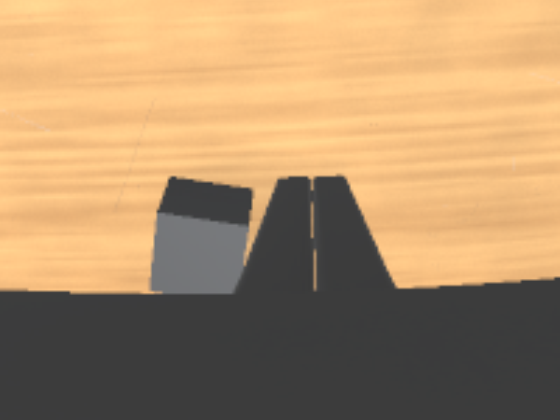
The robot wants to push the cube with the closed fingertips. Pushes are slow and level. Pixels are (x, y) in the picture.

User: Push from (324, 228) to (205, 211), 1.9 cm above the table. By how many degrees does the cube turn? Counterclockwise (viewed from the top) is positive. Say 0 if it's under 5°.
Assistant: 45
